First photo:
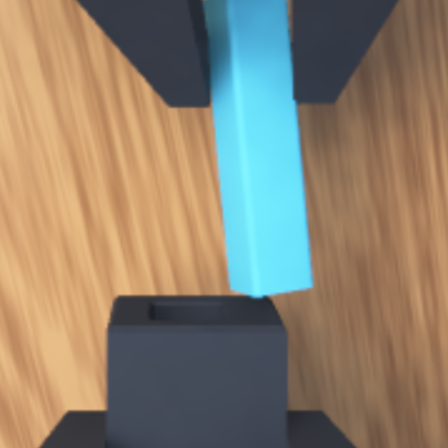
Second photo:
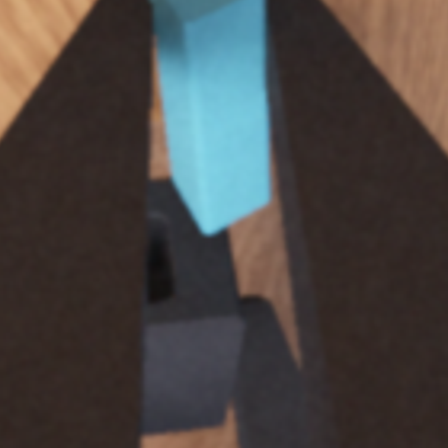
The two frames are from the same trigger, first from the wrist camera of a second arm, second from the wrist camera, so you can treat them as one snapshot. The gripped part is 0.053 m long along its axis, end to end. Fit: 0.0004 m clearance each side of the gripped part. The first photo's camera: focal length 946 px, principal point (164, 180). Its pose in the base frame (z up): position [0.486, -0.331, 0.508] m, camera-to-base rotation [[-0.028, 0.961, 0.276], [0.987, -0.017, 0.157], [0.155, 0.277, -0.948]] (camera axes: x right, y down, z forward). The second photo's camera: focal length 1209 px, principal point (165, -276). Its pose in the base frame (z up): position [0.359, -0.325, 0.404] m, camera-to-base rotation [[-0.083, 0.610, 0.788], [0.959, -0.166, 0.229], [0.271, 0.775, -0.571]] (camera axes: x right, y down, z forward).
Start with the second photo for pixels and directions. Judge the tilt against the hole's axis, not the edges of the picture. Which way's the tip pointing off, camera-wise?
Toward the camera.
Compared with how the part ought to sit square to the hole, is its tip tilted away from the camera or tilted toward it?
Toward it
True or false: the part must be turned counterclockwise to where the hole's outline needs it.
False
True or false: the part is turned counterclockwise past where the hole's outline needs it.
True
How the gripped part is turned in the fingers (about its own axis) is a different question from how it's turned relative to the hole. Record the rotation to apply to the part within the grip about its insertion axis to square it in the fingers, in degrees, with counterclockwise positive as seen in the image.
-28°
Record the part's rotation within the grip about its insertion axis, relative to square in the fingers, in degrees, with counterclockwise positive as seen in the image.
+28°
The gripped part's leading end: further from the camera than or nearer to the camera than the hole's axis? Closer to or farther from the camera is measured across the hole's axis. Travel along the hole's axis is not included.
further
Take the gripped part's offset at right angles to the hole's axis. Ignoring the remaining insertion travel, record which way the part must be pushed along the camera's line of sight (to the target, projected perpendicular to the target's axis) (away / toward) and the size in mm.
Toward, 12 mm
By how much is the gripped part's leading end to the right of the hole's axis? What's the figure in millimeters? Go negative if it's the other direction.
13
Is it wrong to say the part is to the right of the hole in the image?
No
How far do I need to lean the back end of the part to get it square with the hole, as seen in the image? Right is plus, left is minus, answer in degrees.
6°
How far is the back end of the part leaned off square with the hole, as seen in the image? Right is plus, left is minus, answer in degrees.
-6°
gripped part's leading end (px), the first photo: (271, 287)
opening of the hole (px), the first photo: (187, 310)
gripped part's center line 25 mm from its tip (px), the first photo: (258, 150)
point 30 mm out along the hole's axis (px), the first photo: (188, 136)
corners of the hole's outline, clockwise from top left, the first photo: (151, 302), (222, 302), (227, 320), (150, 320)
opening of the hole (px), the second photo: (129, 259)
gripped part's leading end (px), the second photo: (220, 186)
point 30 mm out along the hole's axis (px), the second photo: (132, 161)
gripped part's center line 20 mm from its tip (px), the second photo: (215, 114)
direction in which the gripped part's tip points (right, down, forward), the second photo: [0.07, 0.76, 0.64]
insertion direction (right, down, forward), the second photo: [-0.03, 0.74, 0.68]
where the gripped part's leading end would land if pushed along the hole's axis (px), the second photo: (220, 192)
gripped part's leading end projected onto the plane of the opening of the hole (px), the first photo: (270, 298)
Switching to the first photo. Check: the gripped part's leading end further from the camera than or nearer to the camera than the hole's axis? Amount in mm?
10 mm further
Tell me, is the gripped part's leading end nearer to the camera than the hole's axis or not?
no
